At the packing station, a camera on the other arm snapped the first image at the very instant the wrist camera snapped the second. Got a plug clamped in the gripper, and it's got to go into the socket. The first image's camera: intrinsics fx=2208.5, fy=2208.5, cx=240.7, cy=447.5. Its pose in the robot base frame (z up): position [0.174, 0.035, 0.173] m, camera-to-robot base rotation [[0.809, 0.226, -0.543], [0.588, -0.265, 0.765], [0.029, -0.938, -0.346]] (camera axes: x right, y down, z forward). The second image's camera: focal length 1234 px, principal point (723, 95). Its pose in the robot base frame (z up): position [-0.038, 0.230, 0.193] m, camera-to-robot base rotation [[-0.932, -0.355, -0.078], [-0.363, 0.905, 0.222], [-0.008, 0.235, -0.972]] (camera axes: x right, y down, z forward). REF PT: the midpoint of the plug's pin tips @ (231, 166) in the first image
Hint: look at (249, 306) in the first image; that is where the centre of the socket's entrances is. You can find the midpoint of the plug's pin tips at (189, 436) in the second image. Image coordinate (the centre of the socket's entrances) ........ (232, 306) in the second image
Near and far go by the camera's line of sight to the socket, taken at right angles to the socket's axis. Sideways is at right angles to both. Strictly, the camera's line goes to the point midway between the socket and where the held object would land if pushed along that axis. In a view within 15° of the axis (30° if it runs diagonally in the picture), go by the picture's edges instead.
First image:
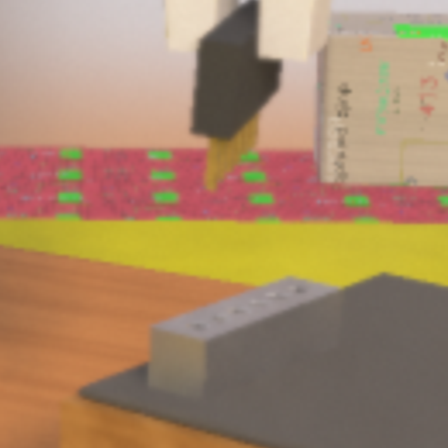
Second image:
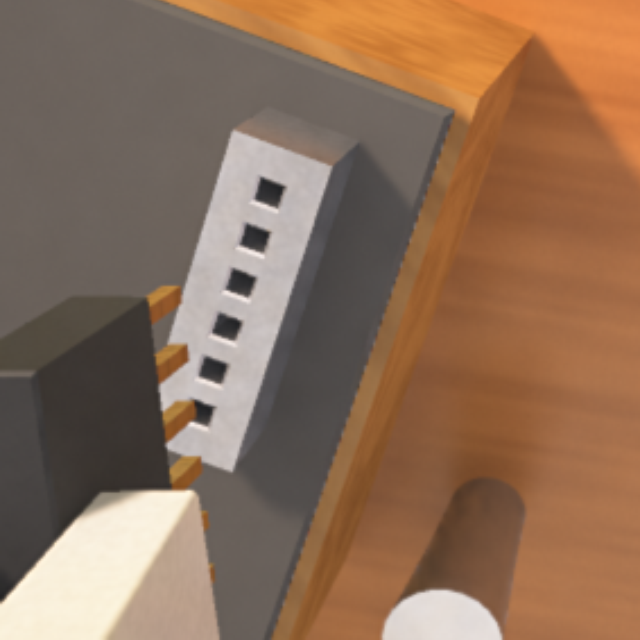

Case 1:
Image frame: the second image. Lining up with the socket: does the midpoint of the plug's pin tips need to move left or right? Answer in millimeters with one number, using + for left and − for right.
5.1
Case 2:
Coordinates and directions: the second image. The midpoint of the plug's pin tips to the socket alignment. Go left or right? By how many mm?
Left, 5.1 mm
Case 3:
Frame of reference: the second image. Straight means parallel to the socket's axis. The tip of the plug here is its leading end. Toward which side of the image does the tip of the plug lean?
Right
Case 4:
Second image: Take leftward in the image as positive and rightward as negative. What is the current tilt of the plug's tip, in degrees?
-5°
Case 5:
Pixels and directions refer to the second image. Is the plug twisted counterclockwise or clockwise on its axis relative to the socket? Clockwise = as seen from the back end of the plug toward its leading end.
Counterclockwise
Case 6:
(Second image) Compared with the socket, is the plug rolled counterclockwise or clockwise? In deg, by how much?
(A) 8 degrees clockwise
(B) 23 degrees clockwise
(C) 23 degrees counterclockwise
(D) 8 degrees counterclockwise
C
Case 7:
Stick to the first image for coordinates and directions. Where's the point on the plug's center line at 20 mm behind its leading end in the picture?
(244, 33)
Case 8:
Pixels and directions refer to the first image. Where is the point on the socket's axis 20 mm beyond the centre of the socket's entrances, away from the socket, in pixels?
(253, 175)
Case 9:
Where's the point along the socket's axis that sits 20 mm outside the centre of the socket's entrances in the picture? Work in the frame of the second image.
(139, 402)
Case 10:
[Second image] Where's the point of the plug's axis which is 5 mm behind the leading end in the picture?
(158, 465)
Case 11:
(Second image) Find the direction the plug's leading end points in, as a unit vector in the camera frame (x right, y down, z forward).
[0.09, -0.20, 0.98]
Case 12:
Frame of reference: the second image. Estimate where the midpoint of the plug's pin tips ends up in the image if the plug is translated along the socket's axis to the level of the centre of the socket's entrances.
(276, 334)
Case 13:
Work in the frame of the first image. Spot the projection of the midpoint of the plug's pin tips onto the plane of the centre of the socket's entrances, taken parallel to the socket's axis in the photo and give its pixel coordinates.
(227, 298)
